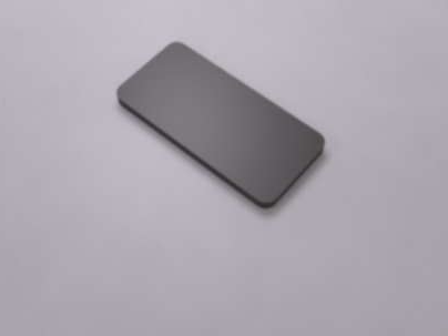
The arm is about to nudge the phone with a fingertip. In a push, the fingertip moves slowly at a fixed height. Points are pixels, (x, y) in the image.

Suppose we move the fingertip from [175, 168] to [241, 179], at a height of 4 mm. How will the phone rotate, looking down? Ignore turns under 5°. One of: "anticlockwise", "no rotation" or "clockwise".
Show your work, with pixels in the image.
In the image, it goes mostly right.
The center of mass is at [217, 119].
The push's line passes below the center of mass.
Pushing right, below the center of mass, turns it counterclockwise.
Answer: anticlockwise
